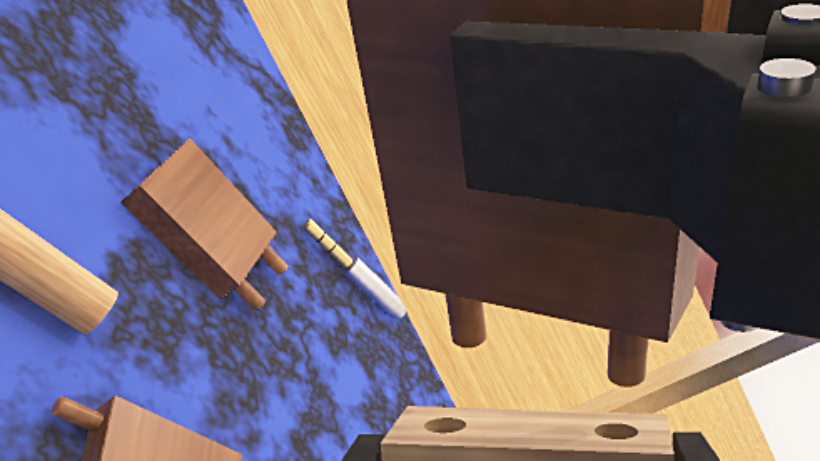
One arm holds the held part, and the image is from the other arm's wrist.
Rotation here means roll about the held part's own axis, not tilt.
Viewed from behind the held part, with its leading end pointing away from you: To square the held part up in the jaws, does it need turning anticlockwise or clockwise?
Anticlockwise
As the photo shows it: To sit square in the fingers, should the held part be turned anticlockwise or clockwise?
Anticlockwise
